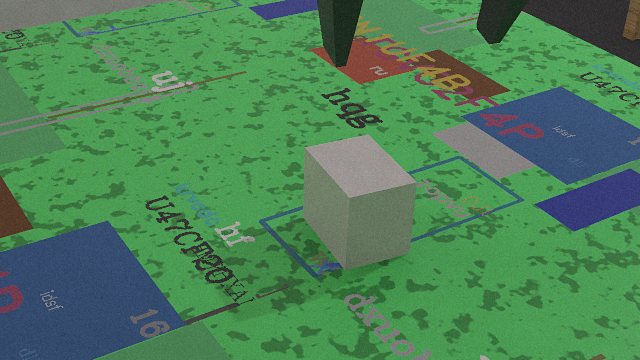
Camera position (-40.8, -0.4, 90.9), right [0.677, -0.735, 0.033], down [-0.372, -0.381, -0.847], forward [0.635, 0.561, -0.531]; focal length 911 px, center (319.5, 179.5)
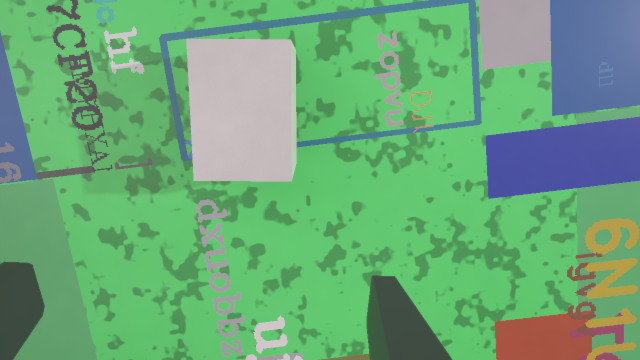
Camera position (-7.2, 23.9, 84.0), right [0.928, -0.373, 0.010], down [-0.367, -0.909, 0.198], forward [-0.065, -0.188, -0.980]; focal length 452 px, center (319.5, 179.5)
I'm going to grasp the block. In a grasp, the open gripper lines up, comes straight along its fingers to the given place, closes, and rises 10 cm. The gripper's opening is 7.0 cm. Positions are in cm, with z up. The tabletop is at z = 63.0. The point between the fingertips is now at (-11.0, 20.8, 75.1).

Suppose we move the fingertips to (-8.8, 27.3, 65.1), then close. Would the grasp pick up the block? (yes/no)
yes
